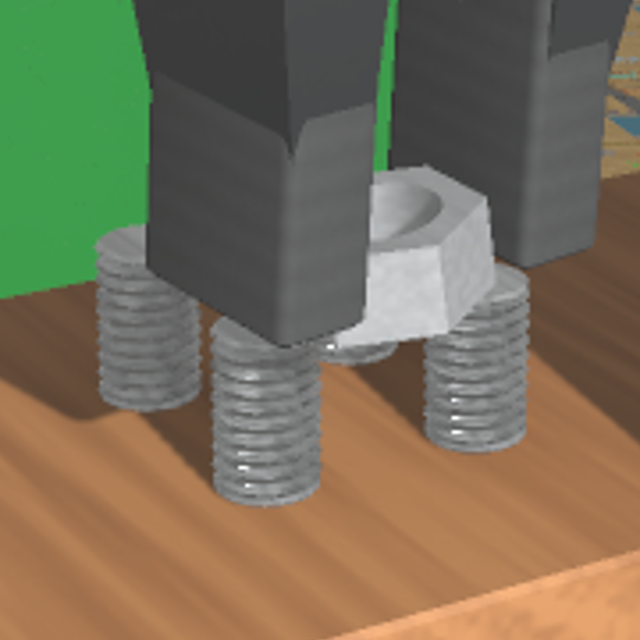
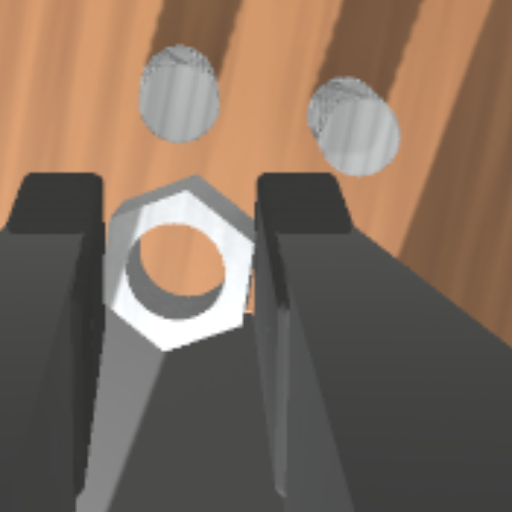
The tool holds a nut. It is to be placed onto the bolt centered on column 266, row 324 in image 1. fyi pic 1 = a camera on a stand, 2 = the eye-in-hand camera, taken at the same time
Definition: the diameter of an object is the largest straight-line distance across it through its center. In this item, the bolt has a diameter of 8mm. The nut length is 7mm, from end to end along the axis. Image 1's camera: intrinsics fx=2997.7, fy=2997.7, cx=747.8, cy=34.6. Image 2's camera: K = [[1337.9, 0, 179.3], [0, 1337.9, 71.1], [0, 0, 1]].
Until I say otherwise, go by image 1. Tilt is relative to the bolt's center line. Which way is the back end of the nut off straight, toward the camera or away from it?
Toward the camera, by 5°.
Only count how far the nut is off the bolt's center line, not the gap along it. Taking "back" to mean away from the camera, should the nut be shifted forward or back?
back
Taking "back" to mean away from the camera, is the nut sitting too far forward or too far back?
too far forward
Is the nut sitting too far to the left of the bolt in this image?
No
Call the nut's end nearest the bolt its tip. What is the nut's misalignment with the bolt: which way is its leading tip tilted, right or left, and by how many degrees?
Right, 7 degrees
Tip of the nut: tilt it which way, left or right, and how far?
7° to the left
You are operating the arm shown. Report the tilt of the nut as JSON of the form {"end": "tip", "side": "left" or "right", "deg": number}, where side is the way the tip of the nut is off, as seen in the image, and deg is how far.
{"end": "tip", "side": "right", "deg": 7}
